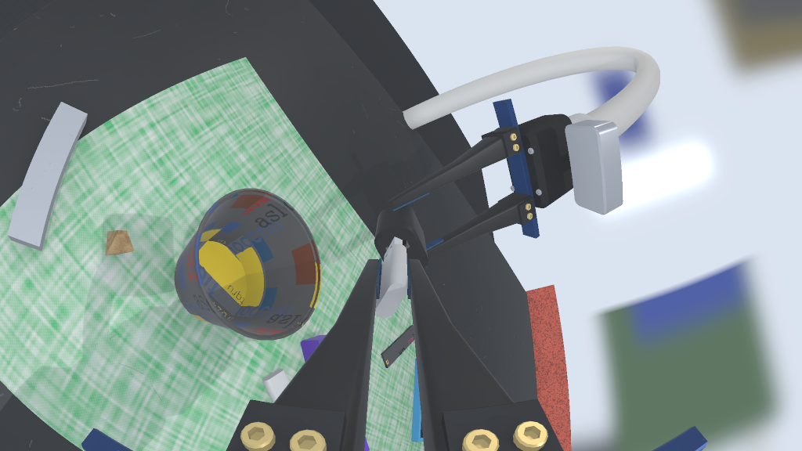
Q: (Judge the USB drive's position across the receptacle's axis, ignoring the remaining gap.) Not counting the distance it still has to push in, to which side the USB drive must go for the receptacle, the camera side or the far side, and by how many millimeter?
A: To the far side, 8 mm.
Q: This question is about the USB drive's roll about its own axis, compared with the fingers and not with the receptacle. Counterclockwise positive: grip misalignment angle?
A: -26°
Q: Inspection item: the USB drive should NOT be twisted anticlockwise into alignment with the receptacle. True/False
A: True
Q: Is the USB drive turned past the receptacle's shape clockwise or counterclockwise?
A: counterclockwise
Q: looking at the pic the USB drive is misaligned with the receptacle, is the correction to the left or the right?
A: to the right
